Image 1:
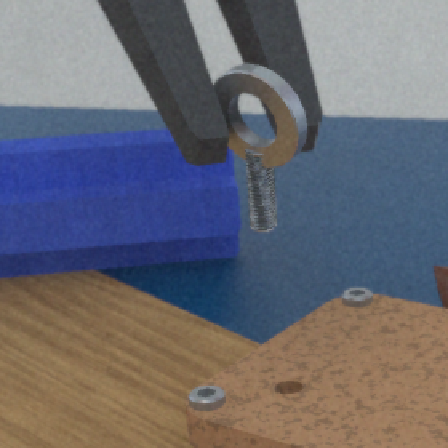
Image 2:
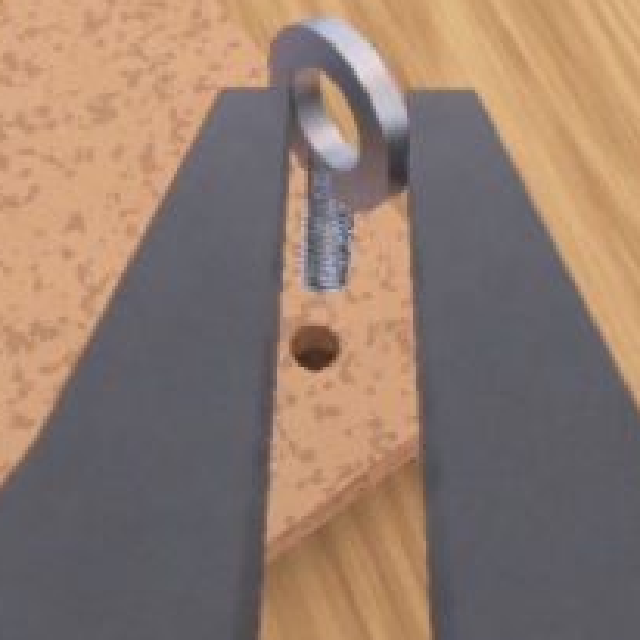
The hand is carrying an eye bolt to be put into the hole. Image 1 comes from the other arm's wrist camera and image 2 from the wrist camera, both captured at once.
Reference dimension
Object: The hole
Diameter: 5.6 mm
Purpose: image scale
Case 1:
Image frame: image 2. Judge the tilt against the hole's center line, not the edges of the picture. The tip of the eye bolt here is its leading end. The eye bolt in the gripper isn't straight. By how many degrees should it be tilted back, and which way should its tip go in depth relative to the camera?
15°, tip away from the camera

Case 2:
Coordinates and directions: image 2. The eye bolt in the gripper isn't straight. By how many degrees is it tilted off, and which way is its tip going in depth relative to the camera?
15°, tip toward the camera

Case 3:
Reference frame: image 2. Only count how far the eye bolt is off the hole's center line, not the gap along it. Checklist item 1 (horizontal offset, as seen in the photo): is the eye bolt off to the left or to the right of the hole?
Right

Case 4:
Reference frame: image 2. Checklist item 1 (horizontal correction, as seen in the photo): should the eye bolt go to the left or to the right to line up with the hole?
Left

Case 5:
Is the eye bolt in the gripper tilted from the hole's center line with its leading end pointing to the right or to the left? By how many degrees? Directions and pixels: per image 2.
5 deg left

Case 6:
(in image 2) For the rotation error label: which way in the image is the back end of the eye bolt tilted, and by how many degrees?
Right, 5°

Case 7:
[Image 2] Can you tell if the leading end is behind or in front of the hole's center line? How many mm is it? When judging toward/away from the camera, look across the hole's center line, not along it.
5.5 mm in front
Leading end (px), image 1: (263,224)
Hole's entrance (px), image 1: (288,386)
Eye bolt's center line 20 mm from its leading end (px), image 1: (258,128)
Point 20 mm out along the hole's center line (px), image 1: (282,286)
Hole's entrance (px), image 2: (314,346)
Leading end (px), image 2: (322,275)
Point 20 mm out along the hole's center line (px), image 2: (312,269)
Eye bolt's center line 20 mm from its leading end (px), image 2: (337,129)
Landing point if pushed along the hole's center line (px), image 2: (325,392)
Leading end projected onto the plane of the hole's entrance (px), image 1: (272,375)
